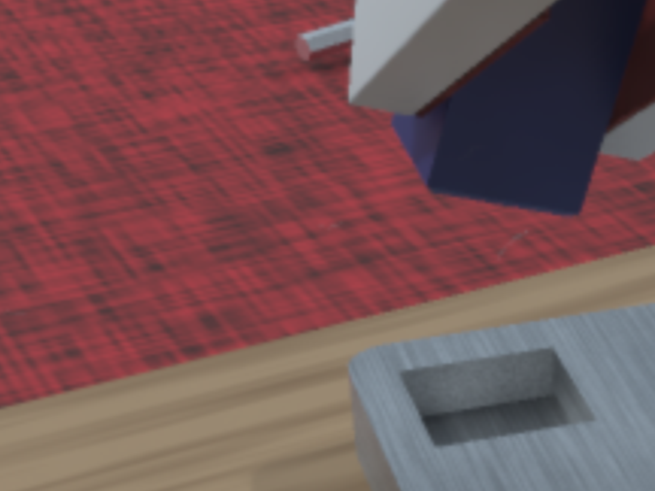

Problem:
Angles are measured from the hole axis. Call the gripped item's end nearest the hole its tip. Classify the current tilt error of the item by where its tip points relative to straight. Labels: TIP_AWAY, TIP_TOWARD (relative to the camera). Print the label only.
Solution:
TIP_TOWARD

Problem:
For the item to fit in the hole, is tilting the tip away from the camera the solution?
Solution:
Yes

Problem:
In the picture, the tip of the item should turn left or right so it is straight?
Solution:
right

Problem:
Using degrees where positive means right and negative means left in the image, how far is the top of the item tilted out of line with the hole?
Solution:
18°
